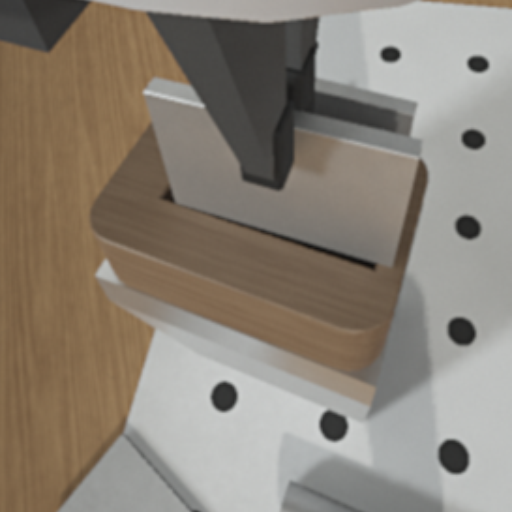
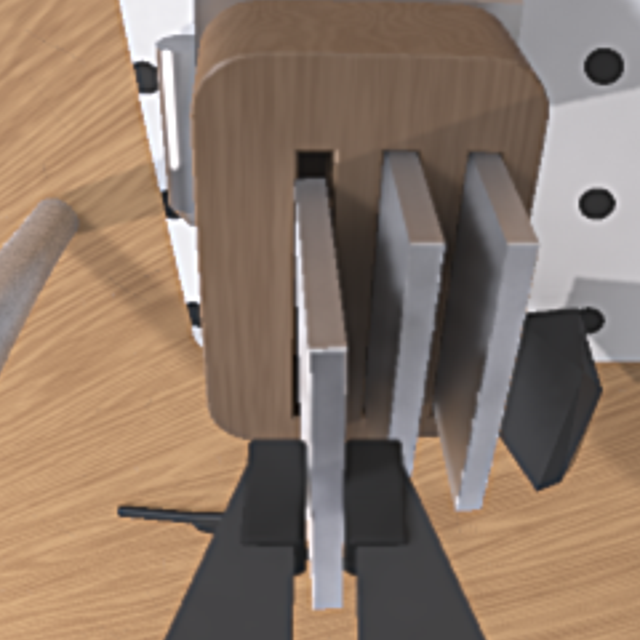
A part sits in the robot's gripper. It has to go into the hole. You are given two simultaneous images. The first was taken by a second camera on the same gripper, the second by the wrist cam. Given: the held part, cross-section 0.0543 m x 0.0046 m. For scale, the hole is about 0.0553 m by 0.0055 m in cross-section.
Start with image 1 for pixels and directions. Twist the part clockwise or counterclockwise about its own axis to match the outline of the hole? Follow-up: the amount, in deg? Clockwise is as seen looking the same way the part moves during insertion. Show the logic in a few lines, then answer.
Across its leading end, its midline runs from [179, 196] to [394, 259]
Matched to the hole, that would run from [181, 193] to [393, 263]
So it's rolled about 2° counterclockwise
=> clockwise, 2°

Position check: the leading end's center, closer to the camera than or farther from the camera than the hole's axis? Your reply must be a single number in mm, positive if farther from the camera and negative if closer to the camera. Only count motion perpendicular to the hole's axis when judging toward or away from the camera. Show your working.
Image 1: leading end at [281, 226], hole at [266, 222]
Image 2: leading end at [311, 318], hole at [311, 299]
Let g be the gap along the axis, d the offset away from image 1's camera, and s the offset to the right in image 1
s ≈ 3.6 mm
In image 1 it looks -1.3 mm out along the axis: 0.53 g + 0.85 d - 0.02 s = -1.3
In image 2 it looks 3.2 mm out along the axis: 0.61 g - 0.27 d + 0.75 s = 3.2
Solving: g = 0.1 mm, d = -1.5 mm
=> -1.5

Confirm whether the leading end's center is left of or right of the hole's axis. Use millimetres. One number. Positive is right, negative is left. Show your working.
Leading end at [281, 226], hole at [266, 222]
Gap along the axis ≈ 0.2 mm
Pushed straight in, it lands at [281, 226]
Its miss has a component of 14.8 px right
Scale that way ≈ 4.14 px/mm
Offset = 14.8 / 4.14 = 3.6 mm
=> 3.6
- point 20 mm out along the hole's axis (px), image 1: [261, 172]
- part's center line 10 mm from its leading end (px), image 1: [280, 202]
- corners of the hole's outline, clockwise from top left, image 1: [171, 180], [380, 248], [374, 269], [161, 197]
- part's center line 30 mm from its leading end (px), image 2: [323, 448]
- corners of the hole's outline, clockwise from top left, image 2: [298, 152], [334, 152], [322, 417], [293, 418]
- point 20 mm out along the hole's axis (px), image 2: [318, 380]
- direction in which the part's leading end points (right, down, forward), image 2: [-0.07, -0.63, 0.77]
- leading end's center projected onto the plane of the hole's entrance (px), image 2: [311, 318]

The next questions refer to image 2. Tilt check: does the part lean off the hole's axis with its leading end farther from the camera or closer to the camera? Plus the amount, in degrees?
0°
